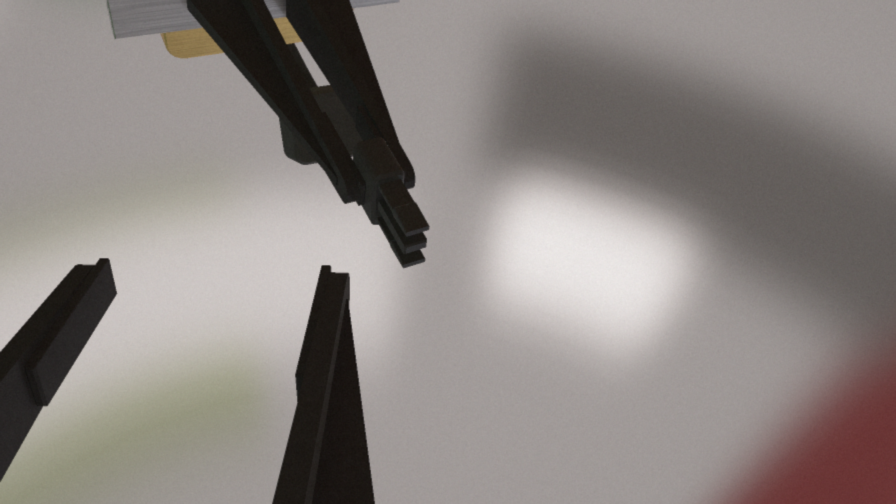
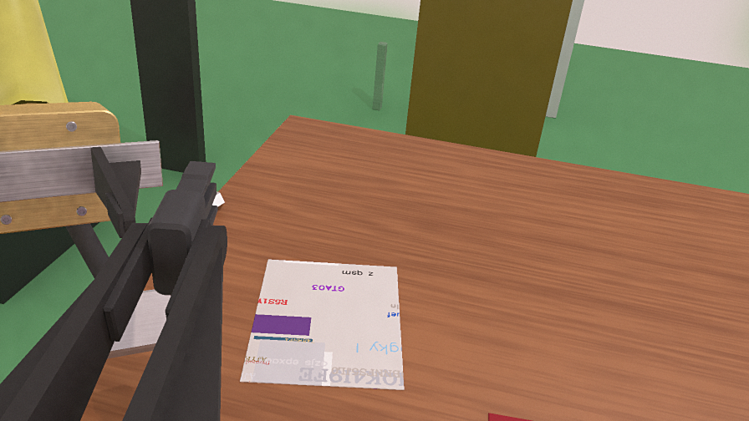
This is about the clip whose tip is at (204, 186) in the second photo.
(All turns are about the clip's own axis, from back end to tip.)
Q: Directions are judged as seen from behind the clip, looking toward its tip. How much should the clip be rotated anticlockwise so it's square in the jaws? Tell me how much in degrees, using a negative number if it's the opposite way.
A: 3

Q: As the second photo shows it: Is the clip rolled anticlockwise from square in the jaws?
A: No

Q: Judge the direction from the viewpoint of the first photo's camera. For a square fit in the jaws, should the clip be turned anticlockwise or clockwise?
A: Clockwise
